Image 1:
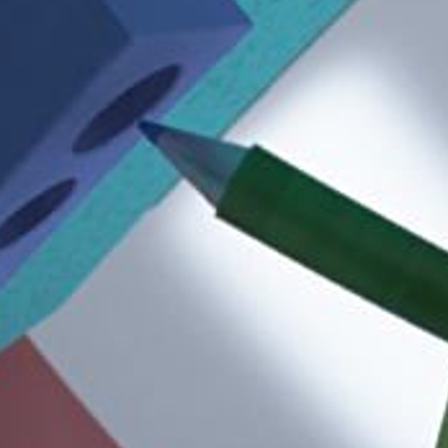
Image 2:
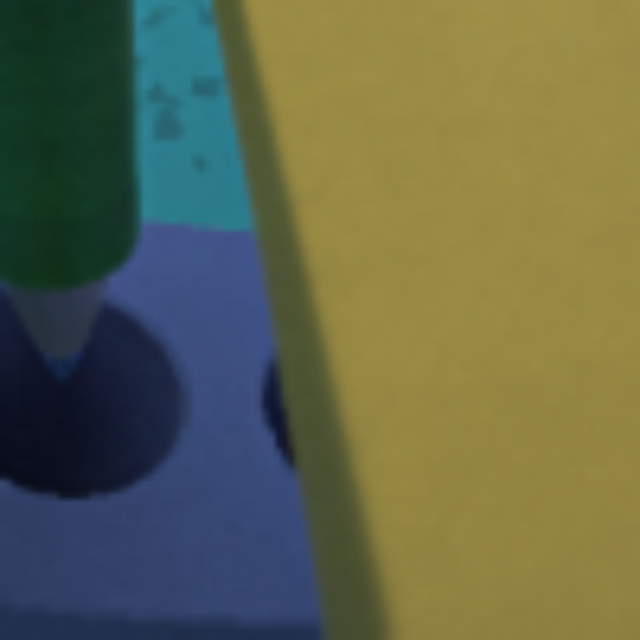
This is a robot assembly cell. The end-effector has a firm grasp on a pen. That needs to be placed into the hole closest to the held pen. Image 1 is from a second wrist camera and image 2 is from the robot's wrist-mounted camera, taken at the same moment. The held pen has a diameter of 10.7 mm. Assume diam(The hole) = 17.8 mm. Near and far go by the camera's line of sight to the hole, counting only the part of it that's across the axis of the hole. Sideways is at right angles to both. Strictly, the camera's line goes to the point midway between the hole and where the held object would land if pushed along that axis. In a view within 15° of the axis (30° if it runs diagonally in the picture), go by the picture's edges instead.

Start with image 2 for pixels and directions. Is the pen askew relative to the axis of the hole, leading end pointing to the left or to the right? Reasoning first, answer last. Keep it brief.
Leading end at (62, 373)
30 mm back along its center line: (43, 46)
If it were straight, that would be at (216, 105)
The difference has a component of 180.9 px to the left
At about 17.18 px/mm, that's 180.9 / 17.18 = 10.5 mm
Its rear end leans asin(10.5 / 30) = 20° that way, so its leading end points to the right
Answer: right
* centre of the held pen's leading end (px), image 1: (138, 123)
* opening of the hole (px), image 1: (128, 112)
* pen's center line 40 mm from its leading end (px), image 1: (415, 280)
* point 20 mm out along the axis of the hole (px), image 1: (226, 235)
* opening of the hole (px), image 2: (60, 385)
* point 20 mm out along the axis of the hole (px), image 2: (156, 221)
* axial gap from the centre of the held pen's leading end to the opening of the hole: 2.1 mm
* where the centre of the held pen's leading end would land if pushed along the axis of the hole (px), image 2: (53, 388)
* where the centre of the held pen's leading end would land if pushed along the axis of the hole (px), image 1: (129, 110)

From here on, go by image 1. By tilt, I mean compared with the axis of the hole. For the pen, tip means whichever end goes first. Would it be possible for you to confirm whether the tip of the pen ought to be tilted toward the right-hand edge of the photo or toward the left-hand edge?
It ought to be tilted toward the right-hand edge.

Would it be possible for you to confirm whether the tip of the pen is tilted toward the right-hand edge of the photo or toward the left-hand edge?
It is tilted toward the left-hand edge.
